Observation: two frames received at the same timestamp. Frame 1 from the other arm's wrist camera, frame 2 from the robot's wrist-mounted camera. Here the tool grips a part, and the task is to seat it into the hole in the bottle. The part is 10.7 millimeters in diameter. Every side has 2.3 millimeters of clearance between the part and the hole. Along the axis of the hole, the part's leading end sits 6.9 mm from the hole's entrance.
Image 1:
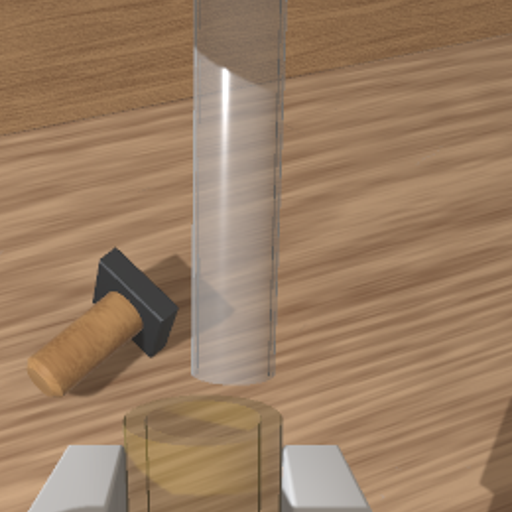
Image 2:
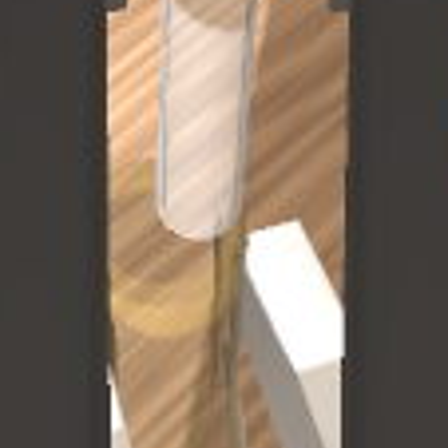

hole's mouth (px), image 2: x=163, y=227
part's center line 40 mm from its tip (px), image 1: x=239, y=44
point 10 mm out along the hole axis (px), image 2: x=162, y=177
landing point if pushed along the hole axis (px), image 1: x=233, y=423
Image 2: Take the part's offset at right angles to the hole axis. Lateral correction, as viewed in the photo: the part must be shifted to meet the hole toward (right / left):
Left
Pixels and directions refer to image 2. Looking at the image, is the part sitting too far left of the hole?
No
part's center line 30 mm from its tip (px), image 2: x=207, y=33
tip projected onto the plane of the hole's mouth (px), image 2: x=198, y=234
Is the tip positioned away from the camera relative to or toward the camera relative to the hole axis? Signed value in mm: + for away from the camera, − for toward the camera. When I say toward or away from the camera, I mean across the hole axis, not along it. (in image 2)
-1.0
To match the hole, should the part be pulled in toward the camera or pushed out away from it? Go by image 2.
Pushed out
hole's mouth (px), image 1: x=202, y=418
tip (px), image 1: x=232, y=373
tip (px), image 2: x=198, y=200
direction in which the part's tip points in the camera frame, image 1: [-0.02, 0.96, 0.27]
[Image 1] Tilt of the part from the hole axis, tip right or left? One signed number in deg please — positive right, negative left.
-1
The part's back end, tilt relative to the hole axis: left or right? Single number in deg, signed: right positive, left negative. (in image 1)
1
